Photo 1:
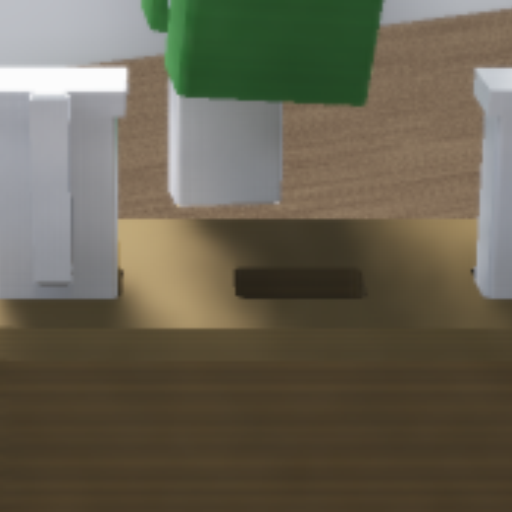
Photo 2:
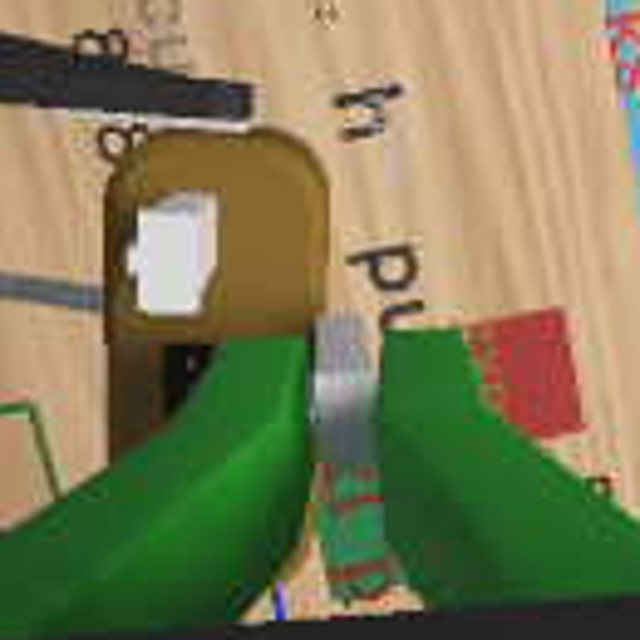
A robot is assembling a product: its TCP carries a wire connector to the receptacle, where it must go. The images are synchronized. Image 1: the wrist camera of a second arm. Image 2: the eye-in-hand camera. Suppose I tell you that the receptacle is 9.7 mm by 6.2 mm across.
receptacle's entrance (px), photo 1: (299, 282)
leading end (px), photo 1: (224, 197)
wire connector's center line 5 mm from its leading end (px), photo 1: (224, 140)
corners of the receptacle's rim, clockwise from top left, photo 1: (232, 267), (359, 267), (368, 298), (235, 298)
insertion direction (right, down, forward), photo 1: [0.00, 0.95, 0.30]
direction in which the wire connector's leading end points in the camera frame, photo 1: [0.00, 0.97, 0.24]
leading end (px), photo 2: (342, 348)
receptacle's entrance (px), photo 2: (188, 380)
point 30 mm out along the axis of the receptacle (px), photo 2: (142, 477)
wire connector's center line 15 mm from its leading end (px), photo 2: (346, 388)
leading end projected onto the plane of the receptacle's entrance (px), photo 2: (342, 347)
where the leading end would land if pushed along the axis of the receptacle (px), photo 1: (224, 201)

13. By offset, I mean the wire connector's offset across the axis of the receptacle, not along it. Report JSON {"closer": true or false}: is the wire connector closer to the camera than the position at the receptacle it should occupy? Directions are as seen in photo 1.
{"closer": false}

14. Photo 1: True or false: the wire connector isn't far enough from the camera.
False

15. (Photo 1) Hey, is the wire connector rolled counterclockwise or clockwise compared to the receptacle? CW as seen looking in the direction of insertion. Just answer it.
counterclockwise

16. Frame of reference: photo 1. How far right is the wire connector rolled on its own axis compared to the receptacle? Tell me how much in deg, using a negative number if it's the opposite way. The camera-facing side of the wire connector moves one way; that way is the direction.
+7

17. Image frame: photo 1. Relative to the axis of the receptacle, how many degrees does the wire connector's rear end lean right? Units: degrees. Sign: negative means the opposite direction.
0

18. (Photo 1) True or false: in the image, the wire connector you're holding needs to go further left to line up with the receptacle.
False

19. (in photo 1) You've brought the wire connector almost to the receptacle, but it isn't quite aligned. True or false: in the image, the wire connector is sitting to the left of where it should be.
True
